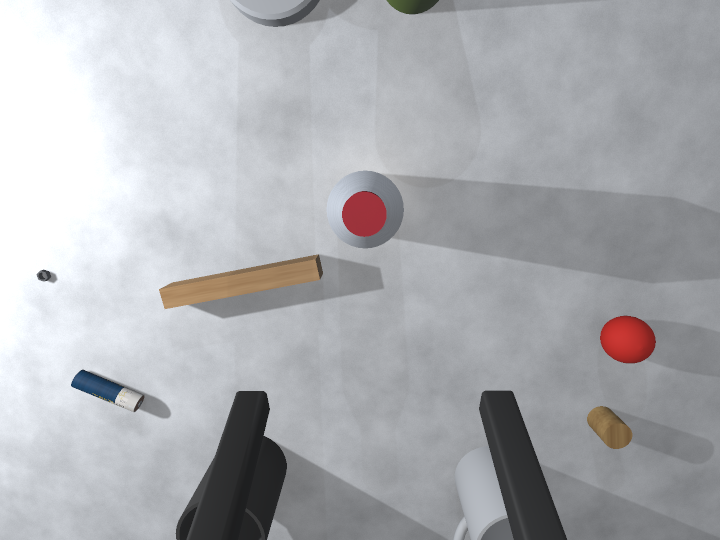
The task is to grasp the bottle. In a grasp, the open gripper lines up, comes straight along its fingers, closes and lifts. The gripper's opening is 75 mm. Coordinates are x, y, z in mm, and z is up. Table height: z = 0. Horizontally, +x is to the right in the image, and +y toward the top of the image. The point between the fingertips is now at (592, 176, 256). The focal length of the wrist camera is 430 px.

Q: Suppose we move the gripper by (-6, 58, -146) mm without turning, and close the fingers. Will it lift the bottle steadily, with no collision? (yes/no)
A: yes

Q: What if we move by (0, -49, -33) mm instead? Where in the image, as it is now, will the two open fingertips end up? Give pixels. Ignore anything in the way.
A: (290, 461) and (455, 462)

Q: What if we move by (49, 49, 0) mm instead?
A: (408, 265) and (638, 263)

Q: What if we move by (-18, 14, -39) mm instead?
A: (247, 326) and (418, 325)

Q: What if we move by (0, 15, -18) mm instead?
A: (278, 342) and (470, 341)

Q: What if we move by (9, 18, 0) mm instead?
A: (292, 352) and (509, 351)

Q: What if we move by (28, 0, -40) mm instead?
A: (351, 356) and (521, 355)

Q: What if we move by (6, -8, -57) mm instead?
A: (308, 355) and (461, 354)

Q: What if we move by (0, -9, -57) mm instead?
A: (296, 357) and (449, 356)
